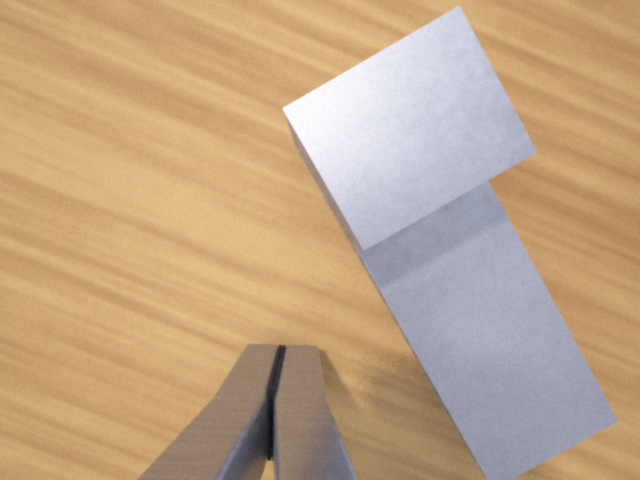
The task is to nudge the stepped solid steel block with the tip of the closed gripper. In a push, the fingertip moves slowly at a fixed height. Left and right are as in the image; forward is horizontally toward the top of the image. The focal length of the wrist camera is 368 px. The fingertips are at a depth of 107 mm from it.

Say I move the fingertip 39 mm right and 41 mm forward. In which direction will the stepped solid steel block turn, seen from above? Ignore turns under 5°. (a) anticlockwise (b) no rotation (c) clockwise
b

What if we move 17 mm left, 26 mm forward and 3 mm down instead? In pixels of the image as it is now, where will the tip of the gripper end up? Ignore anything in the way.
(223, 284)

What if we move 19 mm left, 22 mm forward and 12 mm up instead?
(203, 310)
